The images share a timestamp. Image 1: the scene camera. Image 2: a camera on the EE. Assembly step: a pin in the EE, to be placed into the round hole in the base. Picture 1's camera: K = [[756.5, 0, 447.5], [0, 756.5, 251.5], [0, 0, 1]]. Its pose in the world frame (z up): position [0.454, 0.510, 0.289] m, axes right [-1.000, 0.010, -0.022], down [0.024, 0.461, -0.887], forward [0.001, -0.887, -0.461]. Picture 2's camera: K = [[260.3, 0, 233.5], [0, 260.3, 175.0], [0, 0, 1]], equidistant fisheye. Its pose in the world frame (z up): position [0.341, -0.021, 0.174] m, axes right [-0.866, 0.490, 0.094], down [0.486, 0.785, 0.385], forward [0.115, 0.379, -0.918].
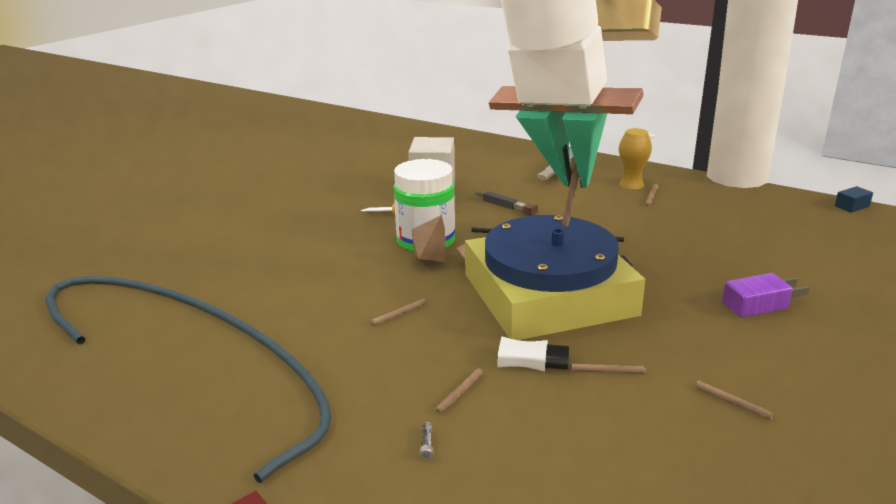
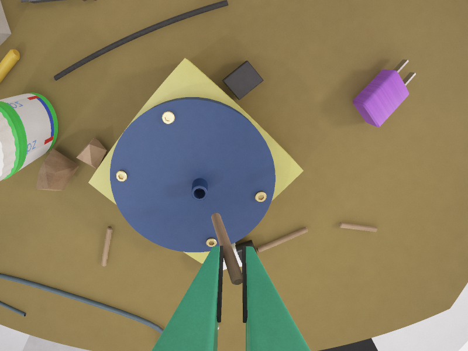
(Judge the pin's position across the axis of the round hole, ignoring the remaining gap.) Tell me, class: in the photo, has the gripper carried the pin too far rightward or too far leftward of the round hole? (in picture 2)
It has carried it too far rightward.
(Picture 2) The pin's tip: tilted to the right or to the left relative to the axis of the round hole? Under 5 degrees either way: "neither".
left
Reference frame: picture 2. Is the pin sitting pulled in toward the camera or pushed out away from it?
Pushed out away from the camera, 7.9 mm.
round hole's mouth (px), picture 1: (558,230)
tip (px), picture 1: (564,225)
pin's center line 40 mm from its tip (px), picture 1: (575,173)
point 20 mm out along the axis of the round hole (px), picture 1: (559,205)
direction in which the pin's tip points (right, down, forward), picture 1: [-0.10, 0.85, 0.52]
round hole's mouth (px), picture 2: (199,193)
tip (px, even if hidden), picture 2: (215,216)
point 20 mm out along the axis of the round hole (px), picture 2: (198,213)
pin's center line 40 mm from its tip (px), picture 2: (234,270)
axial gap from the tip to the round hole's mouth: 9.5 mm
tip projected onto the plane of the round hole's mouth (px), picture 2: (215,206)
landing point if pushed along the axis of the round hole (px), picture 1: (564,237)
